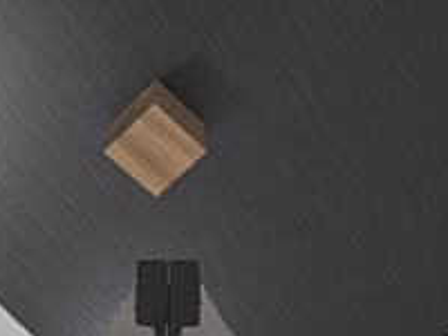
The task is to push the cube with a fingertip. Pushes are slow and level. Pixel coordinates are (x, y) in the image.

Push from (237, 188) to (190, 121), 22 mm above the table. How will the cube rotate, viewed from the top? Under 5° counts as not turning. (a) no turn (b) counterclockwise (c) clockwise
b
